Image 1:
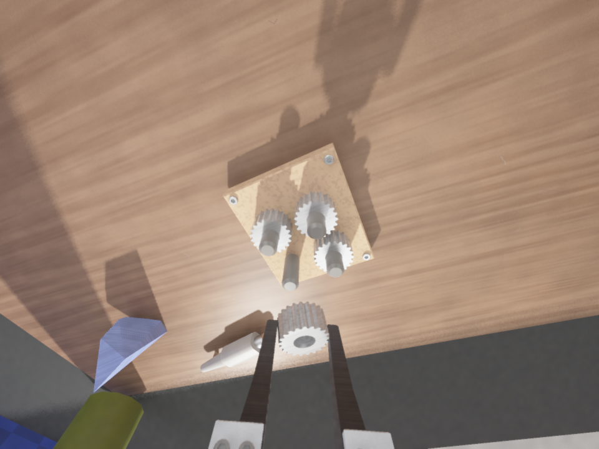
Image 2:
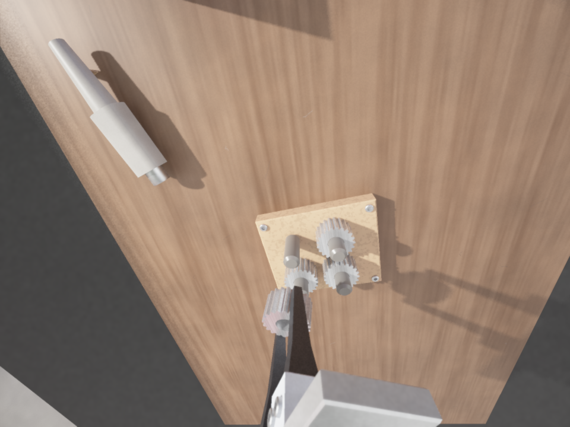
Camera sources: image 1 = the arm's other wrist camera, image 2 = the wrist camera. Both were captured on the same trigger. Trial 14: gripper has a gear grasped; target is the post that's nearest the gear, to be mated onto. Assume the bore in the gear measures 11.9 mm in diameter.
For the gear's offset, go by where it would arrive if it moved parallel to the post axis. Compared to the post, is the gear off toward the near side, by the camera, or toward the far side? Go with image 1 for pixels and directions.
Toward the near side, 1.7 mm.

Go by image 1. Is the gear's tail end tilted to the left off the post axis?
no

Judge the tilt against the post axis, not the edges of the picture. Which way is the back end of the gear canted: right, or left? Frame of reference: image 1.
It's canted right.

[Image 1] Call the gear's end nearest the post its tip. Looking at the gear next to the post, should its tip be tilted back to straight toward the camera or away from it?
Its tip should be tilted back away from the camera.

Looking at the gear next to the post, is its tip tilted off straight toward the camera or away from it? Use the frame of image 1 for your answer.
Its tip is tilted off toward the camera.
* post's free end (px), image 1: (290, 286)
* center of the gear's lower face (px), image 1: (300, 316)
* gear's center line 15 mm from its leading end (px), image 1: (304, 341)
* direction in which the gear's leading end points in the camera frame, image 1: [-0.12, -0.58, 0.81]
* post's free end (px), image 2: (291, 264)
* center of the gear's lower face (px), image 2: (289, 301)
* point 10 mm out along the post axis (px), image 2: (291, 273)
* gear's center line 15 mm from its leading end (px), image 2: (286, 324)
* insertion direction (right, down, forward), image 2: [0.06, -0.48, 0.88]
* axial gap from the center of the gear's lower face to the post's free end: 25.4 mm
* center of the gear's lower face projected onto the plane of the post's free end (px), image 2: (291, 272)
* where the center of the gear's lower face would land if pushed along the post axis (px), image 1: (301, 285)
